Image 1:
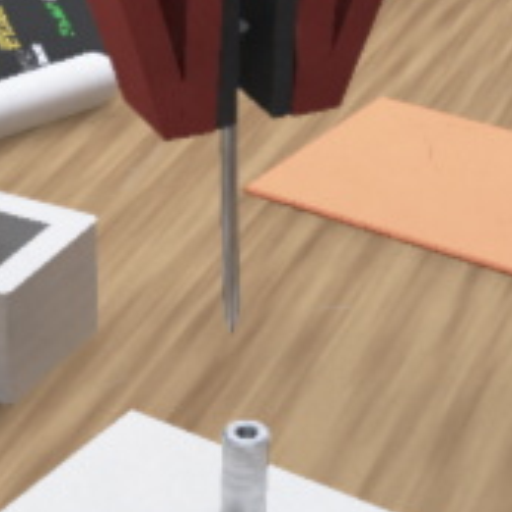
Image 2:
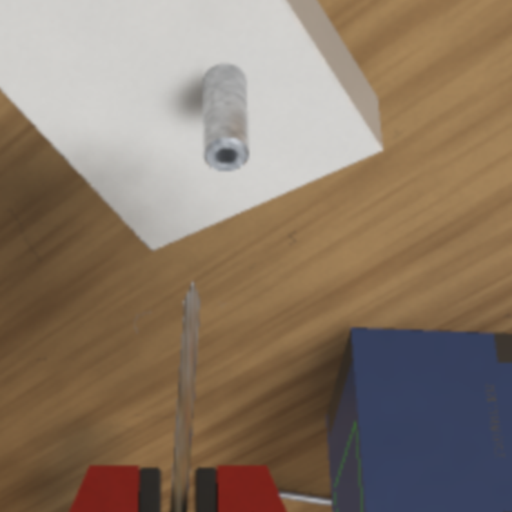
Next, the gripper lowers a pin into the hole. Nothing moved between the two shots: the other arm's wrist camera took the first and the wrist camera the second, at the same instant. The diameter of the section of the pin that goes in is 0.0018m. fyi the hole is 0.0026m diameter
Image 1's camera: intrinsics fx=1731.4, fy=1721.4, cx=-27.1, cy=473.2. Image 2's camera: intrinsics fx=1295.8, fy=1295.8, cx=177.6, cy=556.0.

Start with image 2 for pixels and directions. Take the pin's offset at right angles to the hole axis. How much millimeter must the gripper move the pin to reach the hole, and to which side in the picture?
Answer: 4 mm to the right
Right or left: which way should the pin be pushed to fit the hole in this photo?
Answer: It should be pushed to the right.
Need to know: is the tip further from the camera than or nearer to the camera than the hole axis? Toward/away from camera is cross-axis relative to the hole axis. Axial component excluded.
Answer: further
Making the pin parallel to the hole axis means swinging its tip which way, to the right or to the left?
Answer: left
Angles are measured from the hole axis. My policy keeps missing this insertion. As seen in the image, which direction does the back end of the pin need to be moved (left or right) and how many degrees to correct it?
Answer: Right, 3 degrees
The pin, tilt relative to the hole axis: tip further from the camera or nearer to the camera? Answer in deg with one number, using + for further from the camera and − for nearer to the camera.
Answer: -1
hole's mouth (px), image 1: (246, 431)
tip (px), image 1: (231, 332)
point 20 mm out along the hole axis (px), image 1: (253, 281)
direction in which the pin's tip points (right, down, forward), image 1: [0.10, 0.78, 0.61]
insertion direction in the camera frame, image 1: [0.06, 0.81, 0.59]
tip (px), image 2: (193, 282)
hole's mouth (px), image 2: (226, 157)
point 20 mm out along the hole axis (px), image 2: (229, 286)
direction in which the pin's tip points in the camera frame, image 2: [0.06, -0.88, 0.47]
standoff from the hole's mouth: 16 mm
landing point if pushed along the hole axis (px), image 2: (192, 178)
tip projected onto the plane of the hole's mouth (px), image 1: (227, 454)
